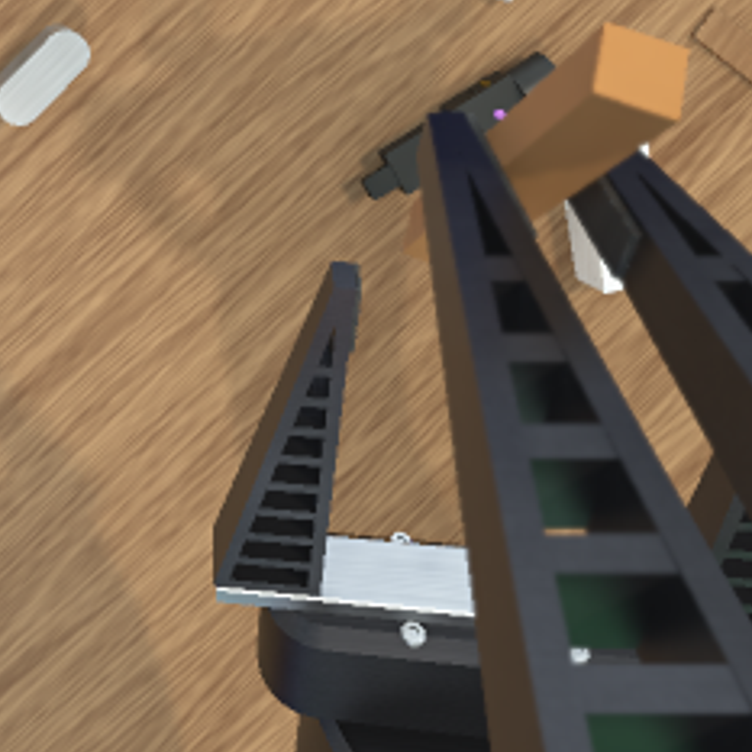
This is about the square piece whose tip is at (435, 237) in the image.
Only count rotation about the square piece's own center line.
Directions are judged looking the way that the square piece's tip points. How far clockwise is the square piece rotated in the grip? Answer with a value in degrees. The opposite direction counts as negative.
22

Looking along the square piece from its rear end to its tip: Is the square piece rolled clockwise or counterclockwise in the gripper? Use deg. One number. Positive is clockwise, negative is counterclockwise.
22
